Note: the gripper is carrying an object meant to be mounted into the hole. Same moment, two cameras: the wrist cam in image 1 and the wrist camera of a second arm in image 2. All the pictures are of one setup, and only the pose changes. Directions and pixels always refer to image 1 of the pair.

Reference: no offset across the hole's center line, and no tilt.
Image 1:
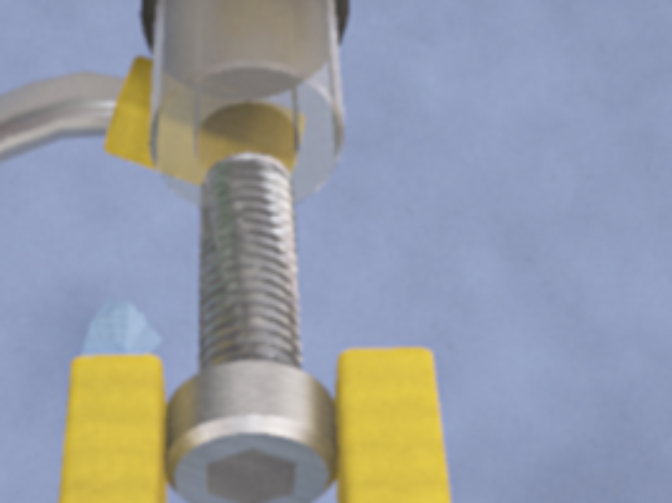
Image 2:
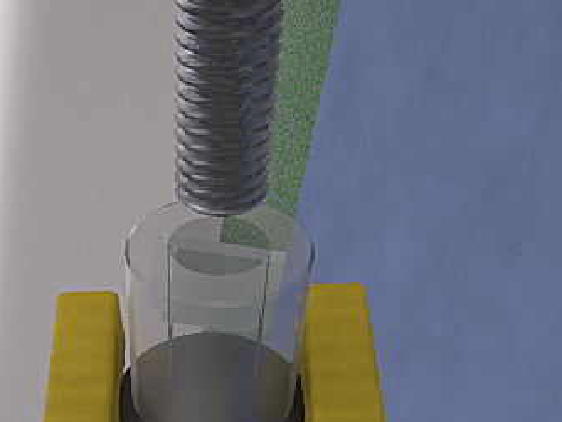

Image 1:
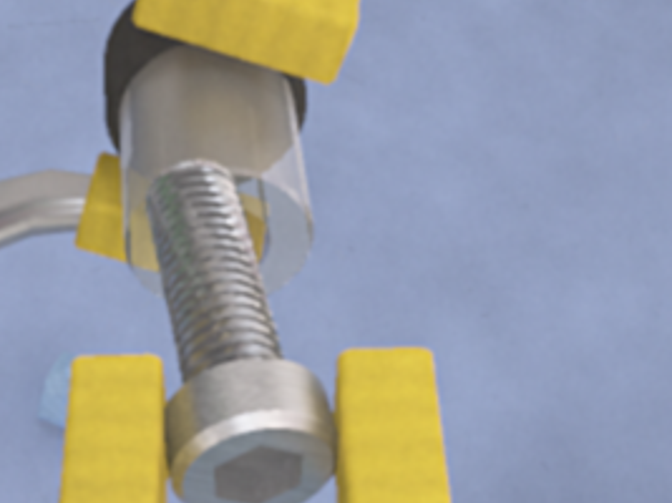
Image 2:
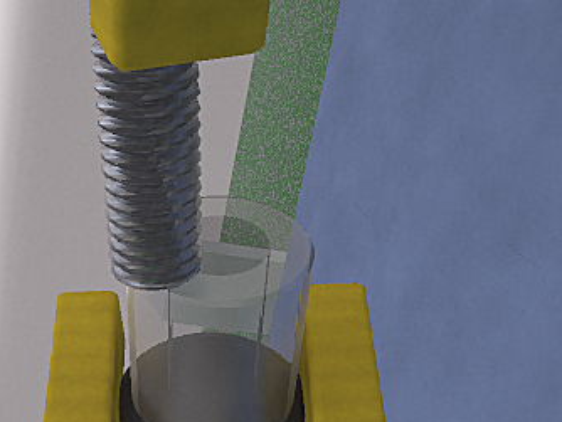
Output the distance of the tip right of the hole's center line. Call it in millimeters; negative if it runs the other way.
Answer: -2.0
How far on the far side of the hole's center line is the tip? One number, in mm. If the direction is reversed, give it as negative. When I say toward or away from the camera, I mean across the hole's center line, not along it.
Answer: -6.6
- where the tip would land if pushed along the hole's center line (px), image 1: (190, 190)
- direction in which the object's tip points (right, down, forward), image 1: [-0.13, -0.80, 0.58]
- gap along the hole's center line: 0.5 mm

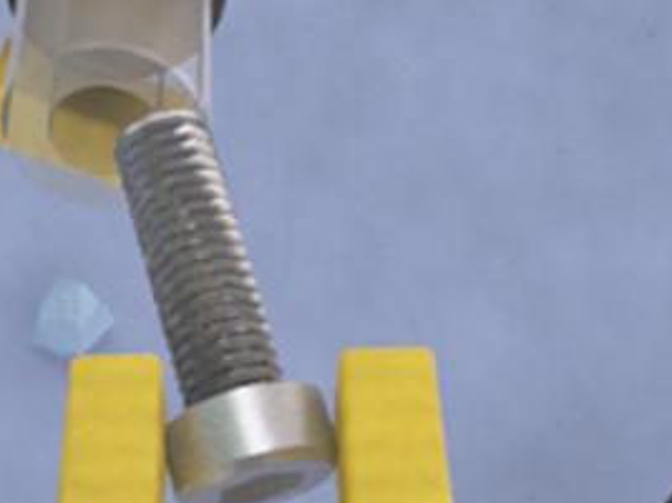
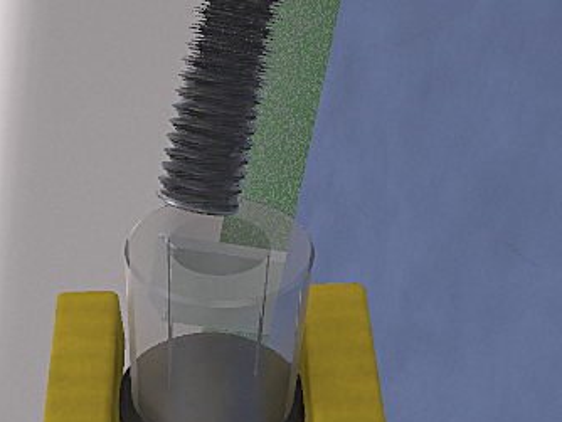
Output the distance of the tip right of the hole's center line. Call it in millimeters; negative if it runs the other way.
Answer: 4.5
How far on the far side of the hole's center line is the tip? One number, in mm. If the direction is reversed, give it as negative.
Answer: -1.1
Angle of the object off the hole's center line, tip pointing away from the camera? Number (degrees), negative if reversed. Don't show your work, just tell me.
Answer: -15
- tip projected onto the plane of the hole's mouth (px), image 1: (160, 124)
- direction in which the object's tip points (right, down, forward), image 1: [-0.24, -0.93, 0.29]
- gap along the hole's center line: 1.5 mm

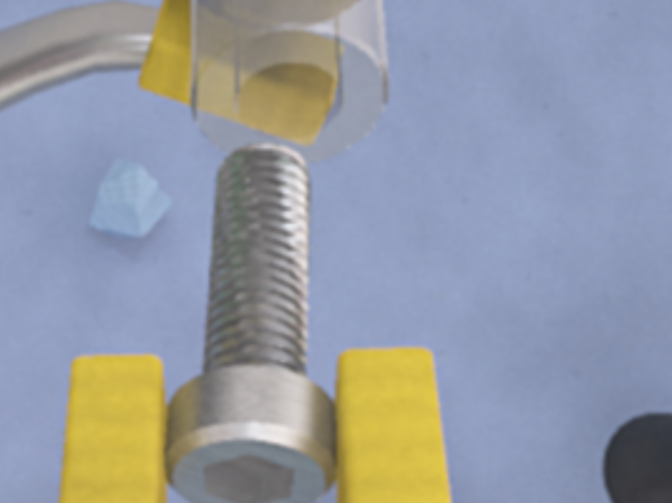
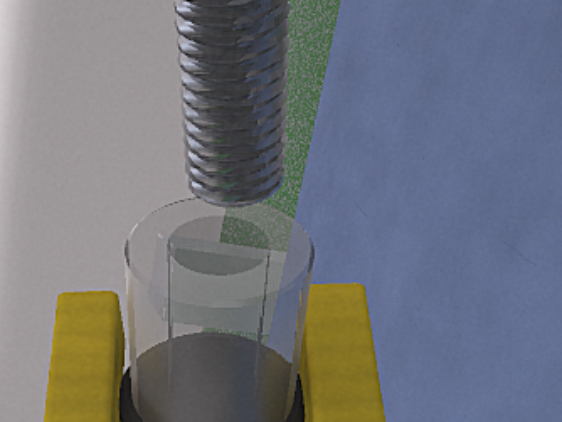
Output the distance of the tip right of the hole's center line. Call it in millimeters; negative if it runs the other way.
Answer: -2.3
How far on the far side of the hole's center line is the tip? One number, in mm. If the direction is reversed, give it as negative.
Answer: 0.1
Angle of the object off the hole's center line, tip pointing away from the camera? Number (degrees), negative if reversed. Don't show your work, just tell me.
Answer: 5
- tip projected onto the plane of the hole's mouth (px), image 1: (261, 105)
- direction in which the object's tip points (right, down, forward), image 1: [0.09, -0.85, 0.51]
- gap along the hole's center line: 7.7 mm

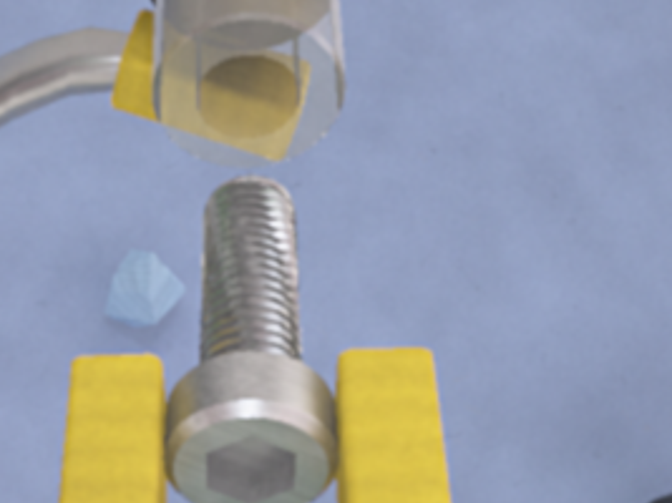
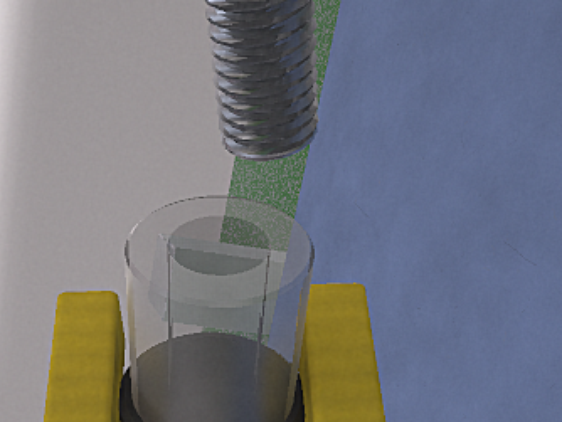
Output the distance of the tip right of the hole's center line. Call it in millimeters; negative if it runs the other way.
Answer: -0.1
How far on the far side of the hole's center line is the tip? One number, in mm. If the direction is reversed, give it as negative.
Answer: 3.8
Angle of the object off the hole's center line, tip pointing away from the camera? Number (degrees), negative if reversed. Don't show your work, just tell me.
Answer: 9
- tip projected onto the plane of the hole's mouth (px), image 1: (247, 132)
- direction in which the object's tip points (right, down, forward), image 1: [0.06, -0.75, 0.65]
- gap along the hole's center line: 9.9 mm
